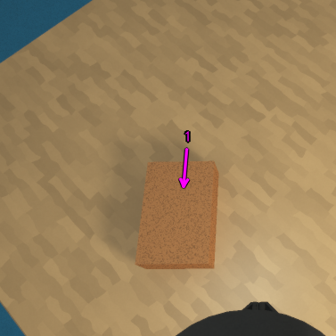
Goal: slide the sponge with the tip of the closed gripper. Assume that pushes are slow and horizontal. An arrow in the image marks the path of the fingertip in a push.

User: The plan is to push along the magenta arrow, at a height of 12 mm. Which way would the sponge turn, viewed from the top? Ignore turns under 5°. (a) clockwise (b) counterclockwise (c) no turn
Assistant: c
